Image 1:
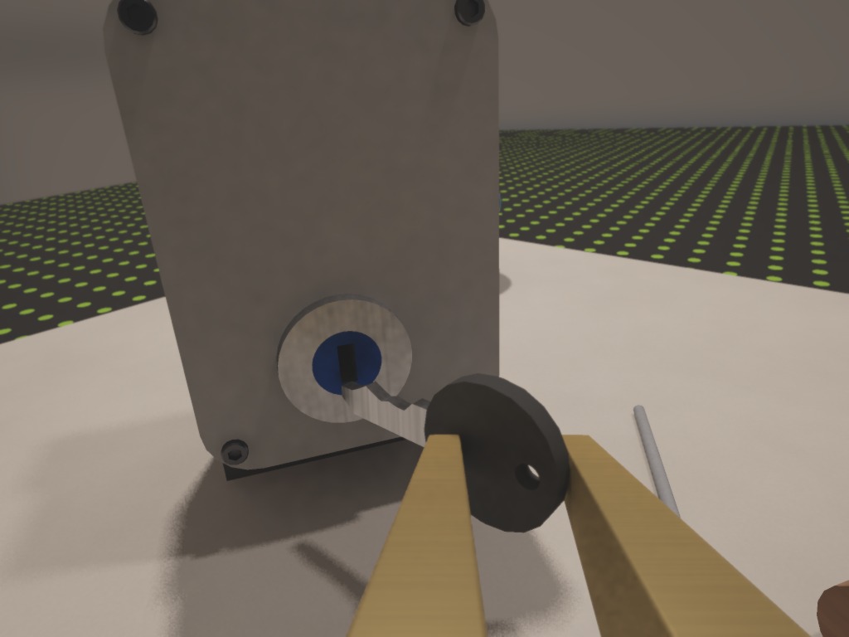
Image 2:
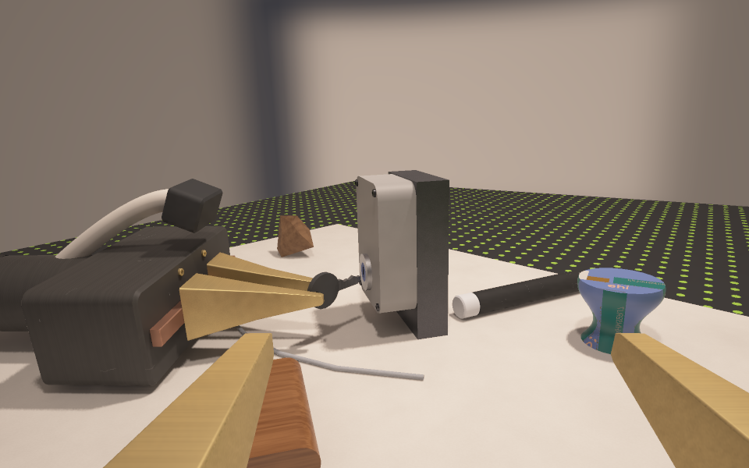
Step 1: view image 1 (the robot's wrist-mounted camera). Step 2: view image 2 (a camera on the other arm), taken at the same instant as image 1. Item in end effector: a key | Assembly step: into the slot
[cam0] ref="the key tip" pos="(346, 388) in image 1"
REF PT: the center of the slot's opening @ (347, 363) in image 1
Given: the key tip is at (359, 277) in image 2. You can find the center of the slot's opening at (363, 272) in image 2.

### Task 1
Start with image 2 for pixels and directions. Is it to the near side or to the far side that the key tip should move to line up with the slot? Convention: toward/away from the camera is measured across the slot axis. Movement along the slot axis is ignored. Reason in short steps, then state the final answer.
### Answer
Image 2: tip at (359, 277), slot at (363, 272)
Image 1: tip at (346, 388), slot at (347, 363)
Let g be the gap along the axis, d the offset away from image 2's camera, and s the offset downward in image 2
s ≈ 3.2 mm
In image 2 it looks 3.1 mm out along the axis: 0.98 g + 0.2 d = 3.1
In image 1 it looks -2.0 mm across the axis (right is positive): -1.0 d + 0.08 s = -2.0
Solving: g = 2.7 mm, d = 2.3 mm
So: near side

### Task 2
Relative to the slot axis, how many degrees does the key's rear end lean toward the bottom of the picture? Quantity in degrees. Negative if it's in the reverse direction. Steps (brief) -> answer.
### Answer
Tip at (359, 277)
30 mm back along its center line: (326, 289)
If it were straight, that would be at (316, 281)
The difference has a component of 8.1 px toward the bottom of the picture
At about 1.5 px/mm, that's 8.1 / 1.5 = 5.4 mm
Its rear end leans asin(5.4 / 30) = 10° that way, so its tip points toward the top of the picture
So: 10

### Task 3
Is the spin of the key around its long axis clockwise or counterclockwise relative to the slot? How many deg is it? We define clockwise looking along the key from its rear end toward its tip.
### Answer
clockwise, 3°

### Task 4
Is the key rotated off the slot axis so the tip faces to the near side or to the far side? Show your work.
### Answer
If it were straight, the key would be seen about 79° from end-on
It's seen about 50° from end-on
Its rear end leans 79 - 50 = 29° to the near side, so its tip points to the far side
So: far side

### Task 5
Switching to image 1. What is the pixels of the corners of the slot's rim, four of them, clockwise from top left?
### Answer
(336, 346), (353, 343), (357, 380), (341, 383)

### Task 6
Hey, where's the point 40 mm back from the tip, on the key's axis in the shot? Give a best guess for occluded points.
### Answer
(535, 471)

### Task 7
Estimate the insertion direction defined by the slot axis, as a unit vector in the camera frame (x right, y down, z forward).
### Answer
[-0.31, -0.35, 0.89]

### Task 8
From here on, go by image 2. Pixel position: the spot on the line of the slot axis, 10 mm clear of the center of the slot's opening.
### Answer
(349, 273)

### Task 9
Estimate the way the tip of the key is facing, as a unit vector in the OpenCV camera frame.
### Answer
[0.70, -0.20, 0.69]

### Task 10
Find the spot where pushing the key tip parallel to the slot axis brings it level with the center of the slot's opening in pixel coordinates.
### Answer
(363, 276)

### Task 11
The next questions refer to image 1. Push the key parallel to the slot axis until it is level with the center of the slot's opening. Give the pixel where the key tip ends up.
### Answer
(344, 382)
